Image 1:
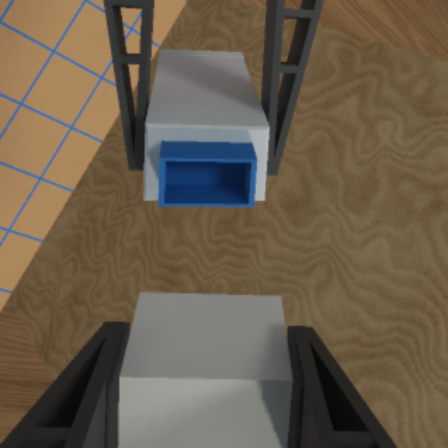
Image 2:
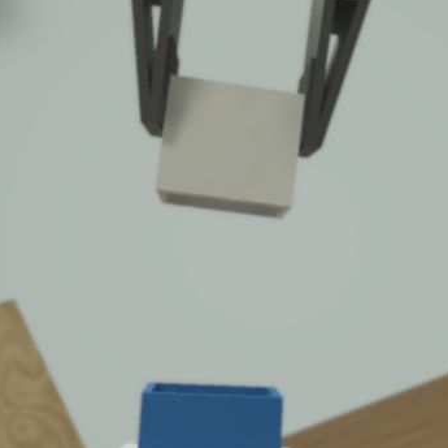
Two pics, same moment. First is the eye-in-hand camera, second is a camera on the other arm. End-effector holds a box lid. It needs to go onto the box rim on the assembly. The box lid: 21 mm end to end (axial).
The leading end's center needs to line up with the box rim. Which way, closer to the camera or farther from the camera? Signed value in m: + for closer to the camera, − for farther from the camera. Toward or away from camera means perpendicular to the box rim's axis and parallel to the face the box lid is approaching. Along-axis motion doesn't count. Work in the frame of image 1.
0.0138
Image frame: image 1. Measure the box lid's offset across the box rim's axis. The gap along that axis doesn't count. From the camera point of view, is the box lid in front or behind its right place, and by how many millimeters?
Behind, 13.8 mm
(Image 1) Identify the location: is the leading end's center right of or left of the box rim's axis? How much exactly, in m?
left, 0.0014 m
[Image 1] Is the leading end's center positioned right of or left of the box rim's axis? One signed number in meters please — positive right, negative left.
-0.0014
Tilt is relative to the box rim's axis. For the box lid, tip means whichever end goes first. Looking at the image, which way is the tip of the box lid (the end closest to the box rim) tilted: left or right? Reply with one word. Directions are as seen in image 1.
right
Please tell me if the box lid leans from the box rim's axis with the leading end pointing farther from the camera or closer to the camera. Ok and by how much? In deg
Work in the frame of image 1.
0°
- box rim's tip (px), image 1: (207, 182)
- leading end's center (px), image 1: (209, 329)
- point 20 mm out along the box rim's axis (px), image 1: (210, 225)
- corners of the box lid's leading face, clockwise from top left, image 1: (140, 291), (281, 295), (275, 366), (138, 363)
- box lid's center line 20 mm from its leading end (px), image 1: (204, 415)
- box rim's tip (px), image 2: (213, 389)
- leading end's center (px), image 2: (223, 205)
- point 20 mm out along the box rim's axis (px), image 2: (220, 264)
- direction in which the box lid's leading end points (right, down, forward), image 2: [-0.11, 0.99, -0.11]
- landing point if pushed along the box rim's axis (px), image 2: (212, 378)
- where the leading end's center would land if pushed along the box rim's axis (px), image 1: (204, 240)
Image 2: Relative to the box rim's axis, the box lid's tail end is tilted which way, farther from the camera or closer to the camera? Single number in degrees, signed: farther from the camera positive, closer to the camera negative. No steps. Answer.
0
